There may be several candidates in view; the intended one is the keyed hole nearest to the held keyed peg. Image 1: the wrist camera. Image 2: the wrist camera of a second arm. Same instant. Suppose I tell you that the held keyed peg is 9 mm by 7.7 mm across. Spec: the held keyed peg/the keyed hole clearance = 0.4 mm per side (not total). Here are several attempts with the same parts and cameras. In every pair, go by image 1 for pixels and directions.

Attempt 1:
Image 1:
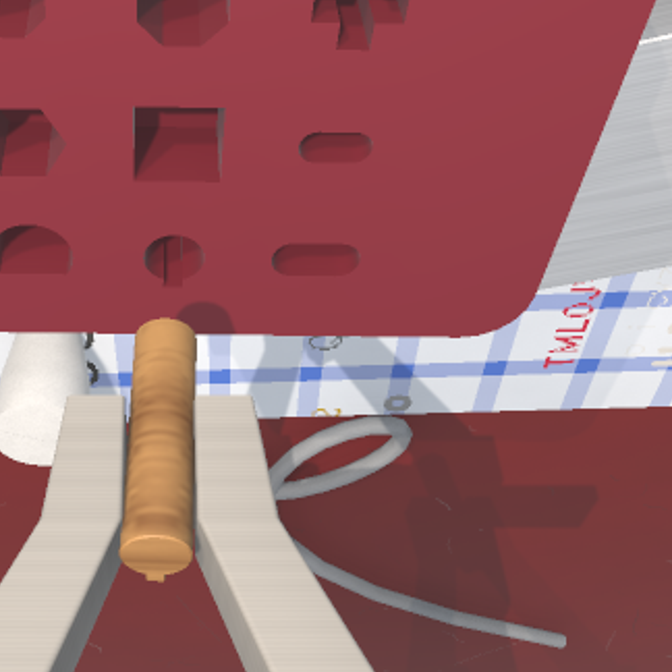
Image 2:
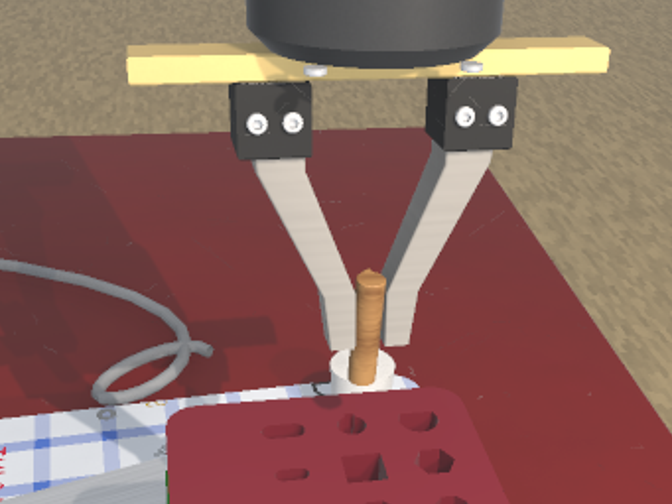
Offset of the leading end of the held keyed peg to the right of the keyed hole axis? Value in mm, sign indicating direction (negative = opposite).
-1

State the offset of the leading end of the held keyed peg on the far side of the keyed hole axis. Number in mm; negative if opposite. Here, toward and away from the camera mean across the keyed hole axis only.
-4

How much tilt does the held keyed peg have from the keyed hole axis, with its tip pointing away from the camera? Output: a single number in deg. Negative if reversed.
1

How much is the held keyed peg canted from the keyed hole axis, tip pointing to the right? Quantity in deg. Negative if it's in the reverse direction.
2

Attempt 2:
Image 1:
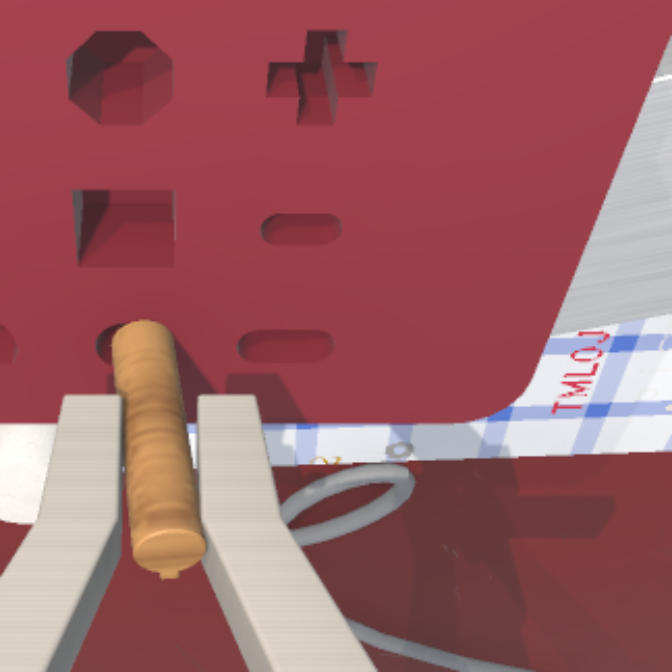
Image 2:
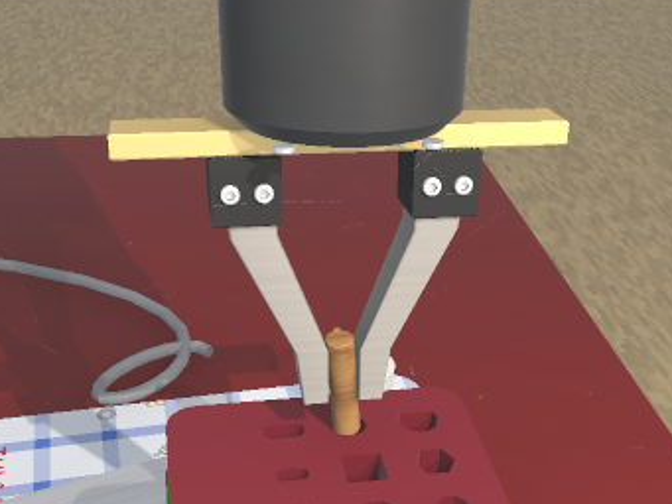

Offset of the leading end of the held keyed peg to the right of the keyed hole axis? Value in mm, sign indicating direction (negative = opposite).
2

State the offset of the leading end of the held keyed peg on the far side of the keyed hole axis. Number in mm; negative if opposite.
-1

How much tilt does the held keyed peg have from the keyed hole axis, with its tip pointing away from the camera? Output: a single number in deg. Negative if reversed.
2

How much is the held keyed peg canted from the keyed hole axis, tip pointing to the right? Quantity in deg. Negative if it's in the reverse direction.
-6
